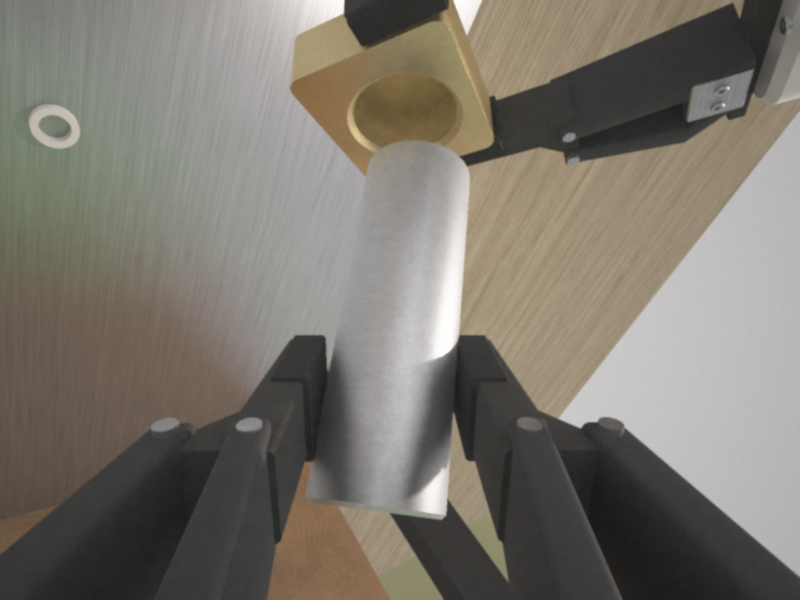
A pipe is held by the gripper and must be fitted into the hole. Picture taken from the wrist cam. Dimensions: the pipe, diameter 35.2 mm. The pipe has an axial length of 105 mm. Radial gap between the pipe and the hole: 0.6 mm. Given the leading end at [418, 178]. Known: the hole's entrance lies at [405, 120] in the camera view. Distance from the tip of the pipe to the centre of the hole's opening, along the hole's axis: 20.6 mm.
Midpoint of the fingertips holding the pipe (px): [390, 371]
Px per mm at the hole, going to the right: 2.9
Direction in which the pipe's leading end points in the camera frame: [0.12, -0.90, 0.41]
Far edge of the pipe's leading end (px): [418, 209]
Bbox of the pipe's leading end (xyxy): [367, 140, 469, 209]
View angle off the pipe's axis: 50.1°
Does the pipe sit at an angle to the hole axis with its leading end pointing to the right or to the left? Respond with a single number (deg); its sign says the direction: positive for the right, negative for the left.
7.4
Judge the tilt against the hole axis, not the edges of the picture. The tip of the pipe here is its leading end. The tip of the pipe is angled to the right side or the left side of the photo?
It is angled to the right side.
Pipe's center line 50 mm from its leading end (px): [400, 310]
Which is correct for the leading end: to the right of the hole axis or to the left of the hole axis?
Right
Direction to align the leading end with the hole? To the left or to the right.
Left
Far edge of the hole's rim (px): [406, 154]
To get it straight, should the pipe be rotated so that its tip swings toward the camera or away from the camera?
Toward the camera
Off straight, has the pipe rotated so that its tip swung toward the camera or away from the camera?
Away from the camera
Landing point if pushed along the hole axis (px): [416, 130]
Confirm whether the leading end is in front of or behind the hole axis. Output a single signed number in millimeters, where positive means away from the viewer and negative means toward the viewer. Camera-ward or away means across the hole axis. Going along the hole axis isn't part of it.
5.0
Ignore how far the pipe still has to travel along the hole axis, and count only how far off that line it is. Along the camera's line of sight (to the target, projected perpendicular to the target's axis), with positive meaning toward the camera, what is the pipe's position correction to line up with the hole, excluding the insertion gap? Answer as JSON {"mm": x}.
{"mm": 5.0}
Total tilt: 8.5°
